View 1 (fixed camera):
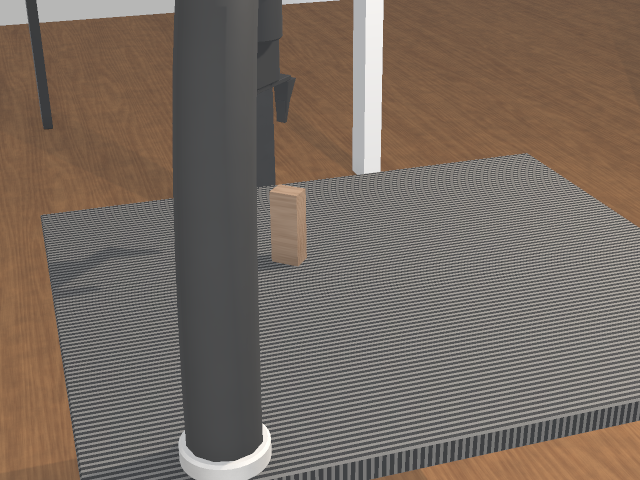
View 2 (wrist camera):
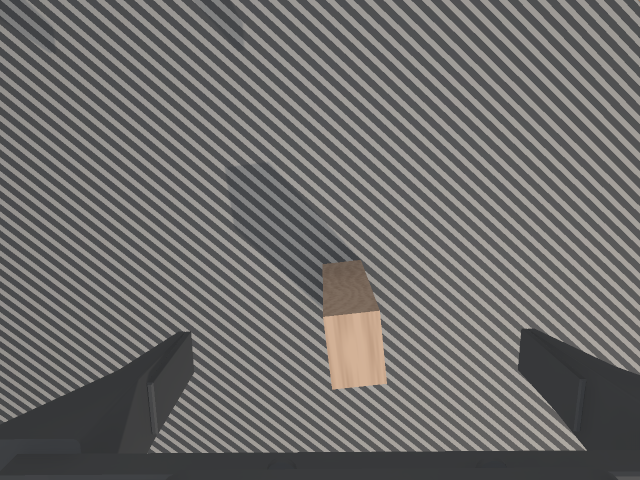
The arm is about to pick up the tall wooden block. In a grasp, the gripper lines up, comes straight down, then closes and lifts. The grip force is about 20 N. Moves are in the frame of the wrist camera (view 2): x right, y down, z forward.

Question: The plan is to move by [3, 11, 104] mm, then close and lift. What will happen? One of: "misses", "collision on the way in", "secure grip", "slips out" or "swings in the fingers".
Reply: secure grip

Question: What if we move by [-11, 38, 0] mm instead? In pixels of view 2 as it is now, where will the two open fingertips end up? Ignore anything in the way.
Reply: [159, 473] and [485, 471]
